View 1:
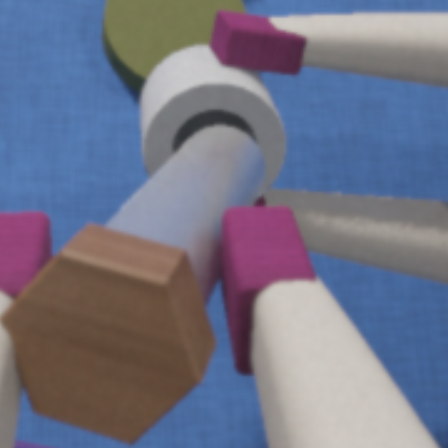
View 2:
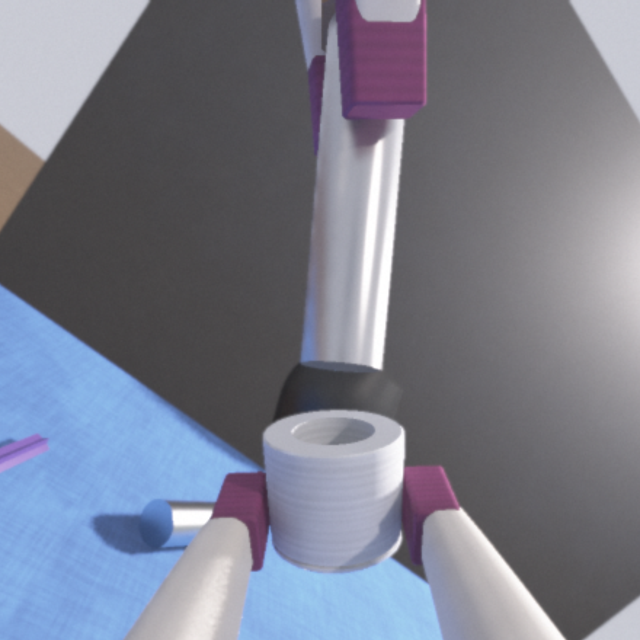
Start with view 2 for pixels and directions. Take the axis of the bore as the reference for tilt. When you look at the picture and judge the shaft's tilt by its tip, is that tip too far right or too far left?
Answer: The tip is too far left.

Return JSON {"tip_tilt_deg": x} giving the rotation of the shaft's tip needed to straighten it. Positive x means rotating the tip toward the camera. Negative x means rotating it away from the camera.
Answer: {"tip_tilt_deg": -18}

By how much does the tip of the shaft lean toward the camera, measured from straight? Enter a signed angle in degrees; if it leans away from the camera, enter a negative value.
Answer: 18°

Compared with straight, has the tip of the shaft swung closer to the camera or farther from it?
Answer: closer

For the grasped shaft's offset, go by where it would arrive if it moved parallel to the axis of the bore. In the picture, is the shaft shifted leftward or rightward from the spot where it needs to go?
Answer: It's shifted rightward.

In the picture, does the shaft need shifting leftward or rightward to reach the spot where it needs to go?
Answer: It needs shifting leftward.

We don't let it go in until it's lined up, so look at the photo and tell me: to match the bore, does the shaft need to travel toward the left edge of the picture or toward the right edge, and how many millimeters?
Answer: Toward the left edge, 2.0 mm
